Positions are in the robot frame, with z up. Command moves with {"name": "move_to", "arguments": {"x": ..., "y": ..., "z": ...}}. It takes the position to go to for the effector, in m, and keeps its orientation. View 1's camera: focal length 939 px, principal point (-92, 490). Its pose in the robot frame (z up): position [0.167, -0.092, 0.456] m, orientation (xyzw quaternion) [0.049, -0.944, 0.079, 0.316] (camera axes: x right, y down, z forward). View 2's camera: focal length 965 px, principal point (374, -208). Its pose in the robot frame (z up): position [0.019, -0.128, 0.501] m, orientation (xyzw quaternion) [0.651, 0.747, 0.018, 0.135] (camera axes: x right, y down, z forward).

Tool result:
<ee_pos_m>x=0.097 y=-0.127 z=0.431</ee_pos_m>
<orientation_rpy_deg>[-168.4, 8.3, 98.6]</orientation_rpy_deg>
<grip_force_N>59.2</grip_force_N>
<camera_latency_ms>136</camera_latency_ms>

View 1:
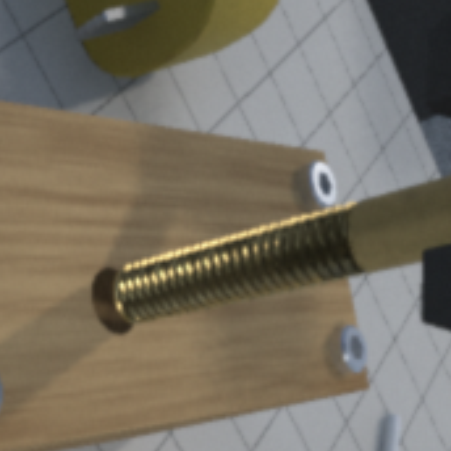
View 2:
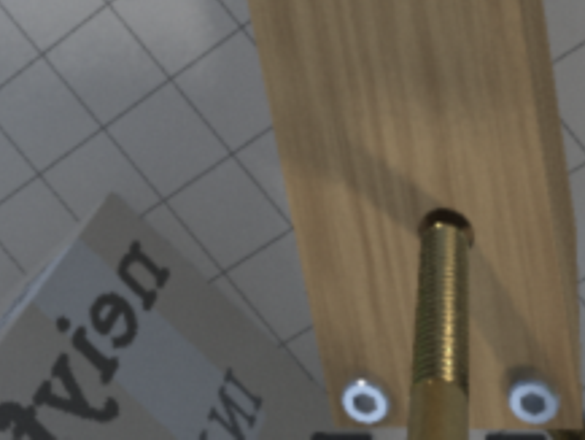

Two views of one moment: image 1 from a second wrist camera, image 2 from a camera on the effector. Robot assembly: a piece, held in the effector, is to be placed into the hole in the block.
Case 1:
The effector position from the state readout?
x=0.097 y=-0.127 z=0.431

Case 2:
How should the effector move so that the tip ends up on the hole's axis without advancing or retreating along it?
{"name": "move_to", "arguments": {"x": 0.097, "y": -0.127, "z": 0.431}}
